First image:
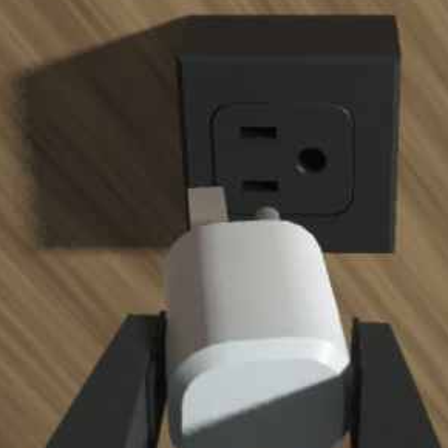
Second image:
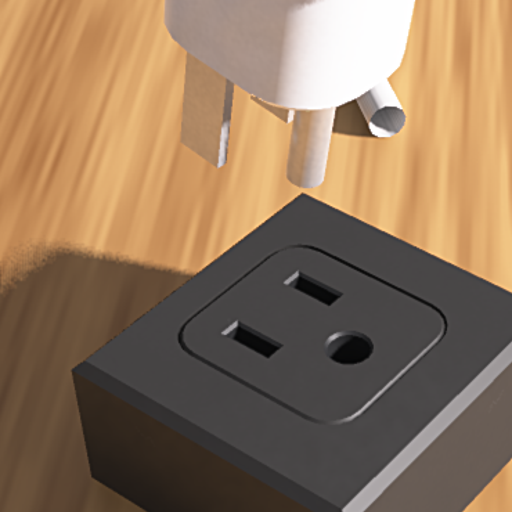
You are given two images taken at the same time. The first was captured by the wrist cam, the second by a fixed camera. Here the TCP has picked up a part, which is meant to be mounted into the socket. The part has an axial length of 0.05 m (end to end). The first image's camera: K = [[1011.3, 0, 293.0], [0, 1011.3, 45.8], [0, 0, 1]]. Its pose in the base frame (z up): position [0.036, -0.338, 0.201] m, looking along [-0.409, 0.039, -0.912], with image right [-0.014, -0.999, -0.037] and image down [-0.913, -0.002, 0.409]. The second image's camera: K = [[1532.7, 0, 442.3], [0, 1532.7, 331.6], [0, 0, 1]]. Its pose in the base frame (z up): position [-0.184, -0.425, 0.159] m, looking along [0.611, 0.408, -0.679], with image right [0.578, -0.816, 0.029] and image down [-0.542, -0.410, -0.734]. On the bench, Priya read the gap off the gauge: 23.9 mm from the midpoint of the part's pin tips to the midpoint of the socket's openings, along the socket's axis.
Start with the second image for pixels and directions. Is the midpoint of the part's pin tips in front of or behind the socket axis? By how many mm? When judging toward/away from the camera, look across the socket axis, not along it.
behind, 6.5 mm
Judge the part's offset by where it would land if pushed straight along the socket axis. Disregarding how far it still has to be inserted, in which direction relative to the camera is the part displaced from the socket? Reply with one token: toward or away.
away
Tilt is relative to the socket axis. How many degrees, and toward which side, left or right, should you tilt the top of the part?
8 degrees, left
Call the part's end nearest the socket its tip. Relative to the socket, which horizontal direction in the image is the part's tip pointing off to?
Left
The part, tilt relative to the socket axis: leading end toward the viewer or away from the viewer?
away
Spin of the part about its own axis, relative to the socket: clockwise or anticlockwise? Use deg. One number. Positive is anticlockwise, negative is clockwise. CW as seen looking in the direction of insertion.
-2
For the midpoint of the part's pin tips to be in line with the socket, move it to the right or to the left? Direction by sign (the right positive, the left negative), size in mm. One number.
4.6
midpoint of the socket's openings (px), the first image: [282, 160]
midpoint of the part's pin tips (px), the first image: [234, 218]
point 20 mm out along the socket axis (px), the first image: [277, 215]
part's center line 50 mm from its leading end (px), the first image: [263, 415]
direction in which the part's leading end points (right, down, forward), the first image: [-0.14, -0.39, 0.91]
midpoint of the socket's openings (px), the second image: [313, 329]
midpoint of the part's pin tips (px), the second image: [268, 153]
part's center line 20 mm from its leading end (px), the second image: [285, 22]
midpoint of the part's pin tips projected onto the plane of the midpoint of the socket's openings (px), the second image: [277, 297]
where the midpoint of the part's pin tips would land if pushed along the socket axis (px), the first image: [244, 152]
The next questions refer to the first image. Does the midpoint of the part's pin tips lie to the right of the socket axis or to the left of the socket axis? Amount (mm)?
left, 7.9 mm
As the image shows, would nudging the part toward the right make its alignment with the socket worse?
No
